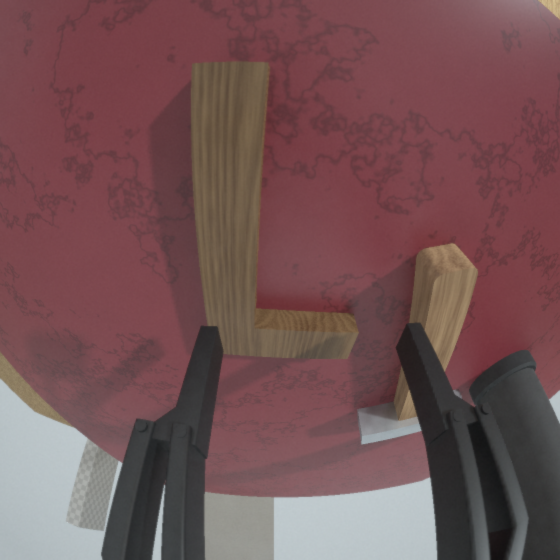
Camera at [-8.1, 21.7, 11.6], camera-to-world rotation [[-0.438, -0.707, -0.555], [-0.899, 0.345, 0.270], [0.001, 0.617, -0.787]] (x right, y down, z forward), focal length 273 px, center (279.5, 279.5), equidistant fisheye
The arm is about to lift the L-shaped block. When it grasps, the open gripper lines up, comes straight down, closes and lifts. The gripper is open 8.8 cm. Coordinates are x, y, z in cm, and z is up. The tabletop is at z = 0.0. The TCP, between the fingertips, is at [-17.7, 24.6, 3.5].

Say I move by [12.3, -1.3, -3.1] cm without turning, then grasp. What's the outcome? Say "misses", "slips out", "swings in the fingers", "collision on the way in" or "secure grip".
secure grip
